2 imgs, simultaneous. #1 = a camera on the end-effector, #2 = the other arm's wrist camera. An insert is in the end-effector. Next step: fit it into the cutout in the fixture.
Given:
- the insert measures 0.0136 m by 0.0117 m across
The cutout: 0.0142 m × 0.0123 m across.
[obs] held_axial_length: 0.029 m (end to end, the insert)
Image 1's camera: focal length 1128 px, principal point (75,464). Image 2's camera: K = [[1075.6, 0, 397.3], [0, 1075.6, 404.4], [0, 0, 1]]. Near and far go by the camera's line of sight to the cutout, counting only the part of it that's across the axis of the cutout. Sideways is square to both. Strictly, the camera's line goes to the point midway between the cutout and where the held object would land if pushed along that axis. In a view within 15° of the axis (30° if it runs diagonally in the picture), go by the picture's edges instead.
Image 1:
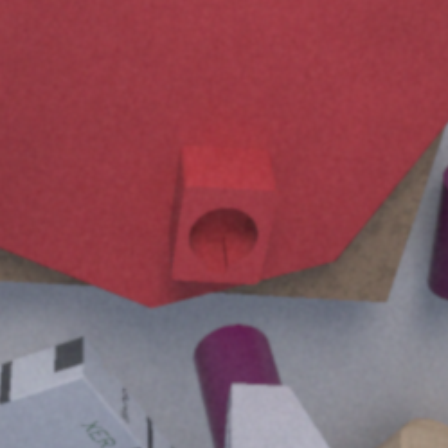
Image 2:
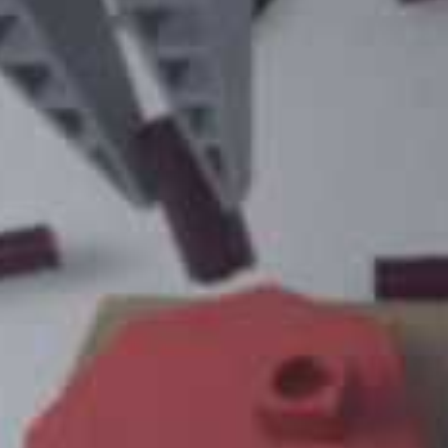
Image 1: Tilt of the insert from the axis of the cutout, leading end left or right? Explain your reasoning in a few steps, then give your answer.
Leading end at (231,353)
10 mm back along its center line: (244,400)
If it were straight, that would be at (237,399)
The difference has a component of 6.8 px right
At about 6.99 px/mm, that's 6.8 / 6.99 = 1.0 mm
Its tail end leans asin(1.0 / 10) = 6° that way, so its leading end points left
Final answer: left
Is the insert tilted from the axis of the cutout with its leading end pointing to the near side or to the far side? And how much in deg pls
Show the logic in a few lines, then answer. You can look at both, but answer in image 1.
If it were straight, the insert would be seen about 42° from end-on
It's seen about 44° from end-on
Its tail end leans 44 - 42 = 2° to the far side, so its leading end points to the near side
Final answer: 2° to the near side
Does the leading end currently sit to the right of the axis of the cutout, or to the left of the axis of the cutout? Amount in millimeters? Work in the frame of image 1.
1.1 mm left
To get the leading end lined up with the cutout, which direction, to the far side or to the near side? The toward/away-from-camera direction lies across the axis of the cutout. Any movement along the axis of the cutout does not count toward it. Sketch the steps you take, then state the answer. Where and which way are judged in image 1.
Image 1: leading end at (231,353), cutout at (223,236)
Image 2: leading end at (215,264), cutout at (299,378)
Let g be the gap along the axis, d the offset away from image 1's camera, and s the offset to the right in image 1
s ≈ -1.1 mm
In image 1 it looks 17.3 mm out along the axis: 0.59 g + 0.81 d = 17.3
In image 2 it looks 25.5 mm out along the axis: 0.66 g - 0.21 d + 0.72 s = 25.5
Solving: g = 37.9 mm, d = -6.2 mm
Final answer: far side
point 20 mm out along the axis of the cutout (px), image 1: (232,308)
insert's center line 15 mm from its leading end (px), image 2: (192,199)
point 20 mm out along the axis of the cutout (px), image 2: (274,317)
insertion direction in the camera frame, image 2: [0.18, 0.59, 0.79]
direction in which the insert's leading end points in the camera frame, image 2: [0.15, 0.67, 0.73]
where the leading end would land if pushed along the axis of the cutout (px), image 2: (270,386)
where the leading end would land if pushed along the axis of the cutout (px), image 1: (213,208)
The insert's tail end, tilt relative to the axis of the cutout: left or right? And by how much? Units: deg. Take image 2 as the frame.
3° right
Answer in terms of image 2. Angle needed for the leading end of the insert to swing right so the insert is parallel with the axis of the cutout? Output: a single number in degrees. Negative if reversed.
3
